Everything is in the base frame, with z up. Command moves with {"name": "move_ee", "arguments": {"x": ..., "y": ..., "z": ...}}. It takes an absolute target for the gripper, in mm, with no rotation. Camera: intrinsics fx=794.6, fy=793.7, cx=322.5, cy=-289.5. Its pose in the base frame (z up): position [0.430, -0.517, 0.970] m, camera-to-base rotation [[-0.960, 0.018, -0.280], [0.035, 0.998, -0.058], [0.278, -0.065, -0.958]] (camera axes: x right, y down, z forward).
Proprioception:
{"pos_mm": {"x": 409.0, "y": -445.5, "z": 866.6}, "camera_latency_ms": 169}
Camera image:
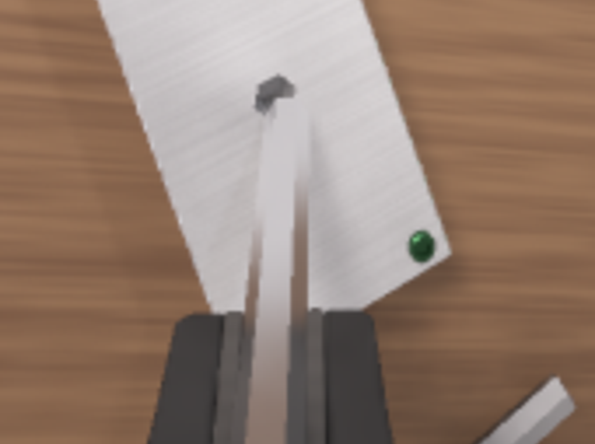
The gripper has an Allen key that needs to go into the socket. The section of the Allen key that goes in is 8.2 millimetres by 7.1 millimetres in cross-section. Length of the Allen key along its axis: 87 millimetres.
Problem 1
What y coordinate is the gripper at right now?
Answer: -445.5

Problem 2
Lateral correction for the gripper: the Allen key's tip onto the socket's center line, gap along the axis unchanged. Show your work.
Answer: Now at {"x": 409.0, "y": -445.5, "z": 866.6}
Move by {"x": 1.7, "y": -2.4, "z": 0.0}
x: 409.0 + 1.7 = 410.7
y: -445.5 - 2.4 = -447.9
z: 866.6 + 0.0 = 866.6
Final answer: {"name": "move_ee", "arguments": {"x": 410.7, "y": -447.9, "z": 866.6}}

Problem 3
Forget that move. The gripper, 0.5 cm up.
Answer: {"name": "move_ee", "arguments": {"x": 409.0, "y": -445.5, "z": 871.6}}
